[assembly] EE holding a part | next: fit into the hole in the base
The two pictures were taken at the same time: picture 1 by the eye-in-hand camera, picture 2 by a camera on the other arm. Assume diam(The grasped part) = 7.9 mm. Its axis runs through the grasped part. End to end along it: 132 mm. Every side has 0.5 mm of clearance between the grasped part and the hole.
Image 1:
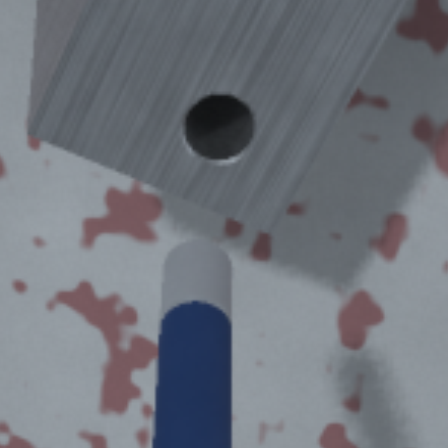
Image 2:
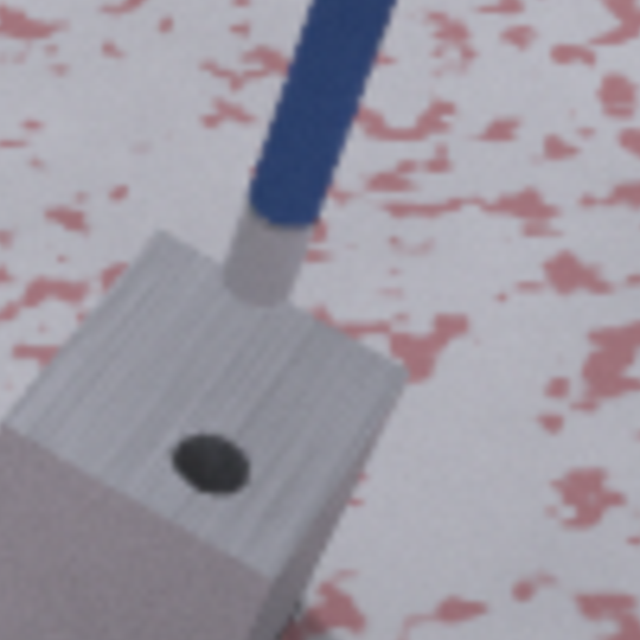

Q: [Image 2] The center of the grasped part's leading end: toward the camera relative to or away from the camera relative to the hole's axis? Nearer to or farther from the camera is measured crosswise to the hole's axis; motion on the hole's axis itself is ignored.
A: Toward
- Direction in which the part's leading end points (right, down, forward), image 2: [-0.27, 0.70, 0.67]

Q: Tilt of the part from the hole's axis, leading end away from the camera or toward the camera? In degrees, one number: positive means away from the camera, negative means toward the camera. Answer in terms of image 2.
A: 2

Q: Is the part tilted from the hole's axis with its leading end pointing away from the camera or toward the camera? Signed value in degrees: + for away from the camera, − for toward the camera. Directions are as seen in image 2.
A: 2
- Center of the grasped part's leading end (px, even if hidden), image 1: (197, 265)
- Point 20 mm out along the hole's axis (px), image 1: (227, 208)
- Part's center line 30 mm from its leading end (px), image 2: (325, 83)
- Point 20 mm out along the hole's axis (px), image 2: (263, 344)
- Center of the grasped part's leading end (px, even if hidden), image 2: (255, 284)
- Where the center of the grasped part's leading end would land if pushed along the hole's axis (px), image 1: (189, 140)
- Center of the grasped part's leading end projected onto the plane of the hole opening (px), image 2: (179, 465)
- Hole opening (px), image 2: (212, 461)
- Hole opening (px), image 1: (219, 129)

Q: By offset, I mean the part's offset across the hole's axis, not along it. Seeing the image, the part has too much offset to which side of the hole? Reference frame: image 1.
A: The left

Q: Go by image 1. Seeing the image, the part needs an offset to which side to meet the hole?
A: The right
